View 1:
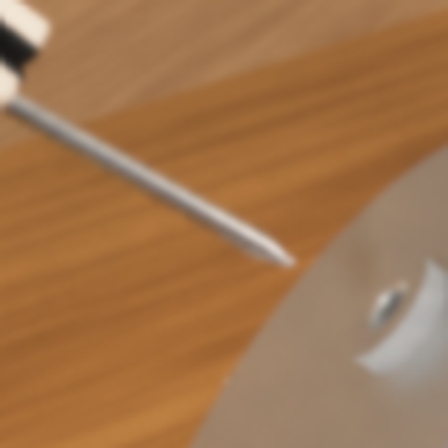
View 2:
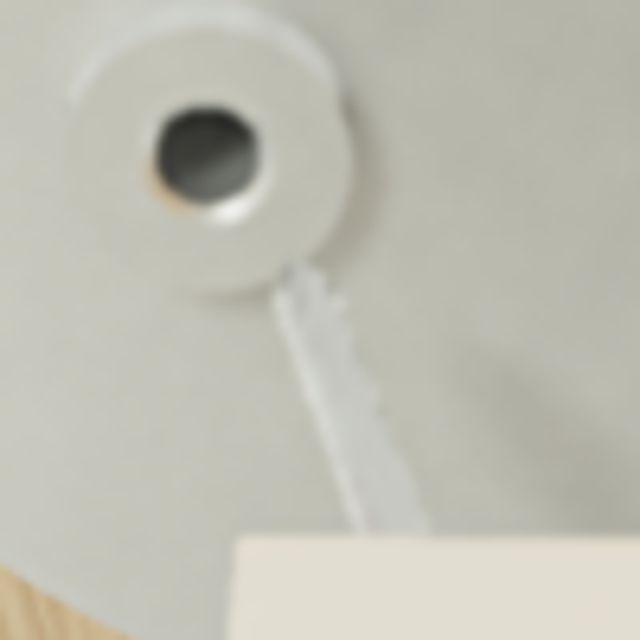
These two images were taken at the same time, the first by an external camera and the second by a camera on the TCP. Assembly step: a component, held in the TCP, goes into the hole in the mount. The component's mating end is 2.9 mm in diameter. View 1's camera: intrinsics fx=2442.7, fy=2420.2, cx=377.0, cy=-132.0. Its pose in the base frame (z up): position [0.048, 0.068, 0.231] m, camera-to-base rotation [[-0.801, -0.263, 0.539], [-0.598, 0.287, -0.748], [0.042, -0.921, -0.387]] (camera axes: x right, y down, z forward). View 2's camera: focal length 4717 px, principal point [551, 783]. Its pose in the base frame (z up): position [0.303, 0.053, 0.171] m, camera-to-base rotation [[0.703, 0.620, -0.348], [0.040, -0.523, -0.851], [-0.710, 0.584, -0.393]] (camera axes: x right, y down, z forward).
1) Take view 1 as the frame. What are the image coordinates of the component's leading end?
[293, 265]
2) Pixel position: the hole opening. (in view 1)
[387, 305]
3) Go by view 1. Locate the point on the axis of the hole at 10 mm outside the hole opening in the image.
[322, 258]
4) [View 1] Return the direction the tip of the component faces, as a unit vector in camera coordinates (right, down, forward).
[0.85, 0.51, 0.12]
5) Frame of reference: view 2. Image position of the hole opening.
[207, 161]
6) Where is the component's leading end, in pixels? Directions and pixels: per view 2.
[290, 259]
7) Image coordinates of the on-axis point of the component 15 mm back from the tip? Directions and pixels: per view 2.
[342, 396]
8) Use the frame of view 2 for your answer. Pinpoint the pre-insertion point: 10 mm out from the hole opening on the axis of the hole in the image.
[202, 244]
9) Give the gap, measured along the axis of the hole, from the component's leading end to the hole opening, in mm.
11
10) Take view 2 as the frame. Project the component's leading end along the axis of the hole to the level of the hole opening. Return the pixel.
[292, 164]
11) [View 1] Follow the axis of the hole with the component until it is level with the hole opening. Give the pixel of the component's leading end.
[367, 317]
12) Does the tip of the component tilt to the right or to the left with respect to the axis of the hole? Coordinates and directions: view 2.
left
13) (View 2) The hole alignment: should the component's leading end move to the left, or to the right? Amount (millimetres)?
4 mm left
